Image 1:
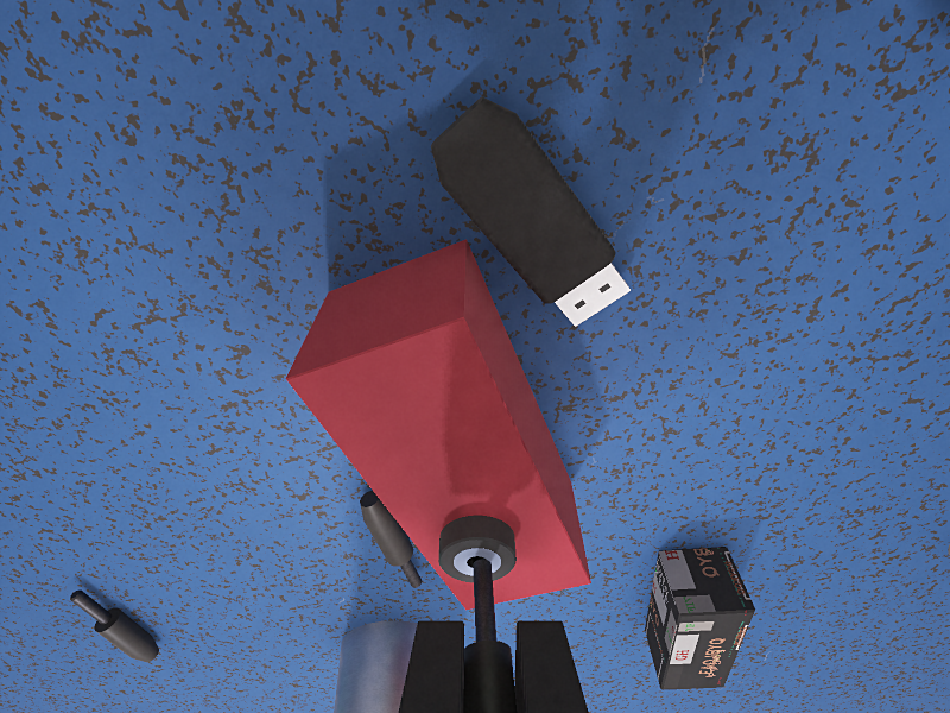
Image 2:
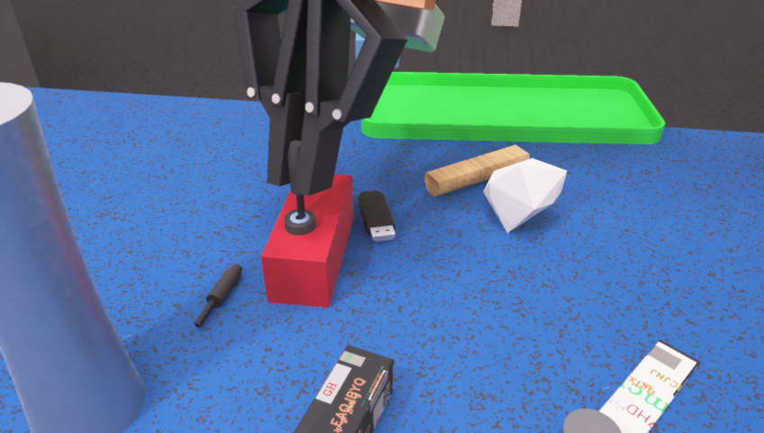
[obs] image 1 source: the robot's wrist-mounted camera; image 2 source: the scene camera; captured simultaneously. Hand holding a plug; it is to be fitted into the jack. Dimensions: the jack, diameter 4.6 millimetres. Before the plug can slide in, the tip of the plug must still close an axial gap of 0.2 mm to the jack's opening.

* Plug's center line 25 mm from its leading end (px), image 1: (489, 693)
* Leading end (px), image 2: (301, 217)
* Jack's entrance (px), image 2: (299, 217)
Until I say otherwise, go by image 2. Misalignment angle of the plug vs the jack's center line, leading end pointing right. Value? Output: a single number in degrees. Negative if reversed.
-1
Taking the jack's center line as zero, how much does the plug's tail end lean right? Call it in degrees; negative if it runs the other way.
1
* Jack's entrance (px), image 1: (477, 562)
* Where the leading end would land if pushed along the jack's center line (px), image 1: (481, 561)
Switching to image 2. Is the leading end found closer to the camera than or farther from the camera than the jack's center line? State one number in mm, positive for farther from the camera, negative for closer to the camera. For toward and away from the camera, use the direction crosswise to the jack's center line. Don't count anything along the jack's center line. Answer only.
0
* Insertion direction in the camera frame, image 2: [0.00, 0.81, 0.58]
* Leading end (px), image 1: (481, 562)
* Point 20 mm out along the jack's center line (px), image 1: (477, 661)
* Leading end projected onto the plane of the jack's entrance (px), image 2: (301, 217)
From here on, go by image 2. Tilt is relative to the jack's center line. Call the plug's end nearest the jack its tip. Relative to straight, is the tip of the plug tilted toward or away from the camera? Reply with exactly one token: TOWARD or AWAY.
AWAY
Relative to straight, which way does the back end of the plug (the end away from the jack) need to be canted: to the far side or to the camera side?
Far side
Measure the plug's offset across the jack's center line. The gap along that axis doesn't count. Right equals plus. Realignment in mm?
-1 mm
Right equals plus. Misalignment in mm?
1 mm
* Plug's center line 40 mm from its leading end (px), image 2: (296, 154)
